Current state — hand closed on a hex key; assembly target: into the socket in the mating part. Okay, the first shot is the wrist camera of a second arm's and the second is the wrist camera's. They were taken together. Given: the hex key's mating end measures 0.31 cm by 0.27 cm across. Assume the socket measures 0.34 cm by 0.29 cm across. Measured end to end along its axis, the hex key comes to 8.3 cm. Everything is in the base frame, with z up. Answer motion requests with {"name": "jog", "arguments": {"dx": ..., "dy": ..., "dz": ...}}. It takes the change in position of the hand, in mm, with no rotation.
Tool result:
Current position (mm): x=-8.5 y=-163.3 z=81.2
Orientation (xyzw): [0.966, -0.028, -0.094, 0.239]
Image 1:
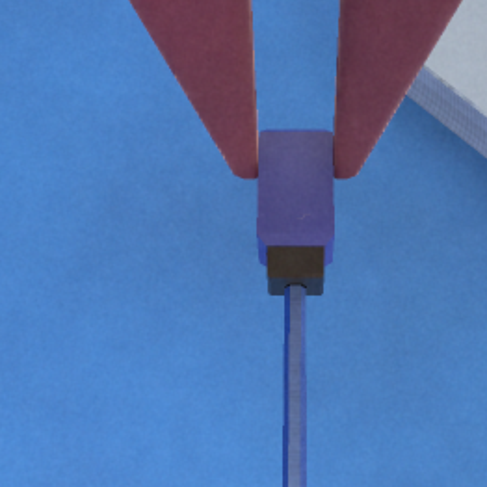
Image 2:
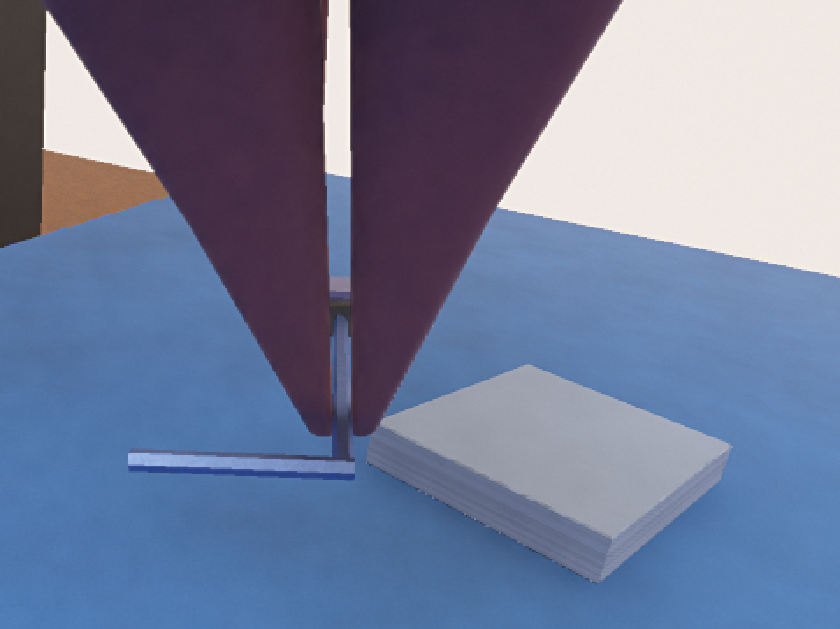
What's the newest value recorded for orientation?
[0.966, -0.028, -0.094, 0.239]

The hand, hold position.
{"name": "jog", "arguments": {"dx": 0.0, "dy": 0.0, "dz": 0.0}}
